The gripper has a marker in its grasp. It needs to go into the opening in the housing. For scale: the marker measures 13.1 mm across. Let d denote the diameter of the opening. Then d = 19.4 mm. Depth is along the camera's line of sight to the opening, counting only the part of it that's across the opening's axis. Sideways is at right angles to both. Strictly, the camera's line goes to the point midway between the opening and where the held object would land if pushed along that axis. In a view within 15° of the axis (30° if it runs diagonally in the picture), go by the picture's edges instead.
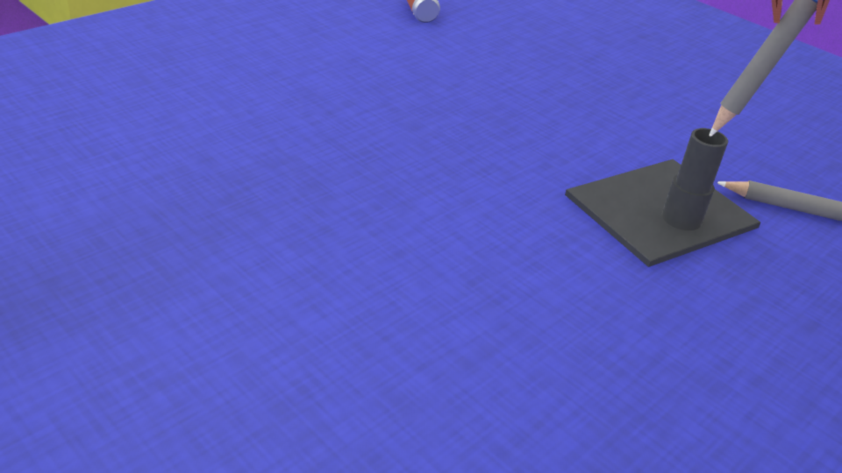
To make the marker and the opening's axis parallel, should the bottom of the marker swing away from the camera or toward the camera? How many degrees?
13° away
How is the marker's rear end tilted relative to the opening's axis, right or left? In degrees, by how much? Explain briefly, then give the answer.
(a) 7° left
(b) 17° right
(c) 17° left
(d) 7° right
Bottom at [710, 135]
50 mm back along its center line: [760, 66]
If it were straight, that would be at [735, 62]
The difference has a component of 25.4 px right
At about 1.78 px/mm, that's 25.4 / 1.78 = 14.3 mm
Its rear end leans asin(14.3 / 50) = 17° that way, so its bottom points left
Answer: b
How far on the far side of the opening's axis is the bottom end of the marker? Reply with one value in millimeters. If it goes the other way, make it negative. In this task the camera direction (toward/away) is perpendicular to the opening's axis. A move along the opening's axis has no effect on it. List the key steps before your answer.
Bottom at [710, 135], opening at [710, 136]
Gap along the axis ≈ 3.2 mm
Pushed straight in, it lands at [708, 140]
Its miss has a component of 3.5 px toward the camera
Scale that way ≈ 0.75 px/mm
Offset = 3.5 / 0.75 = 4.7 mm
Answer: -4.7
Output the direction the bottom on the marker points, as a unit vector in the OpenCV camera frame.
[-0.43, 0.76, 0.49]
